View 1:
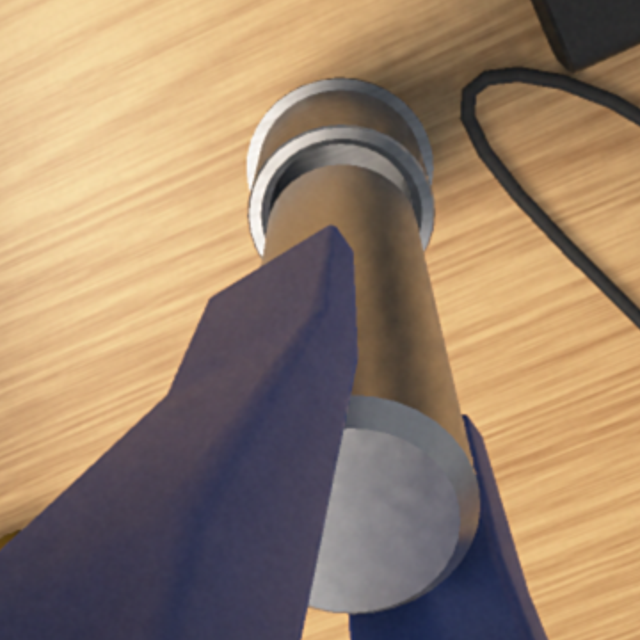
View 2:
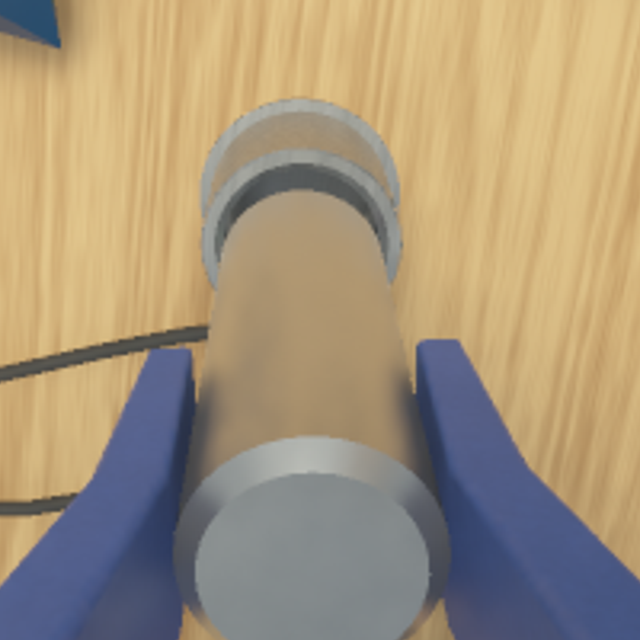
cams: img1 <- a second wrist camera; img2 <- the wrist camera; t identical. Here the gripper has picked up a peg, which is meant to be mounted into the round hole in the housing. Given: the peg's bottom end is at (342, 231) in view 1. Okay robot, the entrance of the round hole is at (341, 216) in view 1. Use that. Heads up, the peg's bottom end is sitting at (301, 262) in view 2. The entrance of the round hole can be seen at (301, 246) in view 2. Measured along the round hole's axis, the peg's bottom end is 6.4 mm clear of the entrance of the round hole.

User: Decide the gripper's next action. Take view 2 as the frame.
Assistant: It's lined up and straight, so guide it straight in.
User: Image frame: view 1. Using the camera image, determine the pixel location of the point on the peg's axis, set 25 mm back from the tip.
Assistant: (344, 302)
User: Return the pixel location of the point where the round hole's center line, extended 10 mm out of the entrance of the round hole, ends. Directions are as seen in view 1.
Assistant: (342, 239)
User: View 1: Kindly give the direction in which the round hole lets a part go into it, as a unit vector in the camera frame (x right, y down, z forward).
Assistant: [0.00, -0.30, 0.95]
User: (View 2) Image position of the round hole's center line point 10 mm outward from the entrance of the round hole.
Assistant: (302, 271)
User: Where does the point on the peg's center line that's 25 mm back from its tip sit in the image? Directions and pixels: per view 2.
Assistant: (304, 338)
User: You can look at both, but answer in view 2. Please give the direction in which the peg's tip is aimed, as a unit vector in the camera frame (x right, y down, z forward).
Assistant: [0.00, -0.30, 0.95]
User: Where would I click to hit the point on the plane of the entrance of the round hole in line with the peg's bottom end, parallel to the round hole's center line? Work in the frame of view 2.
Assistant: (300, 246)
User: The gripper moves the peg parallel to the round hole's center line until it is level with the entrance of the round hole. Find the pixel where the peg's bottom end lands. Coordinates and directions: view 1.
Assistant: (341, 216)
